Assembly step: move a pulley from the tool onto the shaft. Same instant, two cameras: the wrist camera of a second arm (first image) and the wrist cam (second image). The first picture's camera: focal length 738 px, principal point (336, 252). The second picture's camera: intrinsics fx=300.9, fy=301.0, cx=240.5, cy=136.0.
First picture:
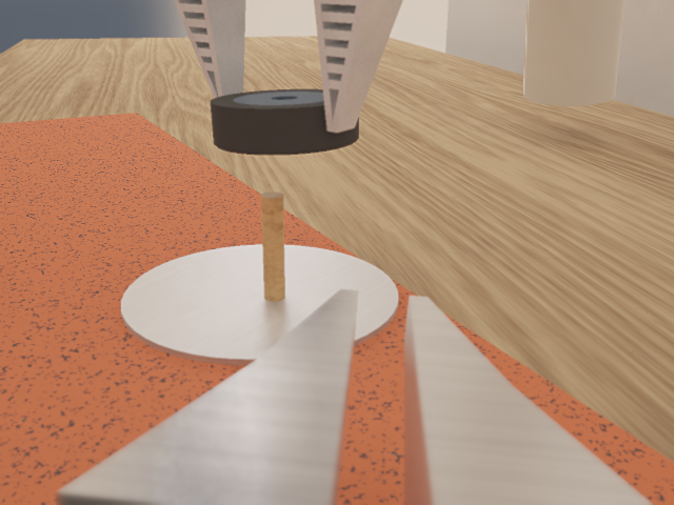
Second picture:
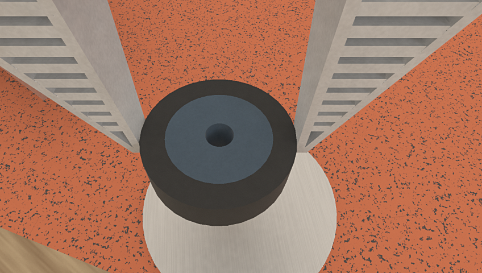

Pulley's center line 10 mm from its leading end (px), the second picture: (219, 142)
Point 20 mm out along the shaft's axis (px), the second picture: (220, 137)
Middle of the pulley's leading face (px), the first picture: (286, 141)
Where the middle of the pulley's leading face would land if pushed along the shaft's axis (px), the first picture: (287, 190)
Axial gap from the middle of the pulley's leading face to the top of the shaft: 0.017 m
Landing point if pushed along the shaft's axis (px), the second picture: (222, 180)
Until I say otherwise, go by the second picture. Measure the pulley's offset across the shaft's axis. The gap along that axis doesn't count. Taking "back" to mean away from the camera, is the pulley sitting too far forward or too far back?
too far forward
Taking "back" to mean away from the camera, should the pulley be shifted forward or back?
back
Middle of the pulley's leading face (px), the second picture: (219, 158)
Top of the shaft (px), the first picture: (272, 195)
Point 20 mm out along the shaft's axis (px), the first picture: (270, 135)
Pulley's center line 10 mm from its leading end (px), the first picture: (285, 110)
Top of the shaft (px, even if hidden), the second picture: (223, 165)
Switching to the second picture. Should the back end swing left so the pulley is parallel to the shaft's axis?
Yes
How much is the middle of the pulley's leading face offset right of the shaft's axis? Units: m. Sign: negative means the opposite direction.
-0.001
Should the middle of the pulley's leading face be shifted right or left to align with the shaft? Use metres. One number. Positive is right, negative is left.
+0.001
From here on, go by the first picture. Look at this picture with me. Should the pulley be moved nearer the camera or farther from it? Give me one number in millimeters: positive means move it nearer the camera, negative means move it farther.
+5 mm
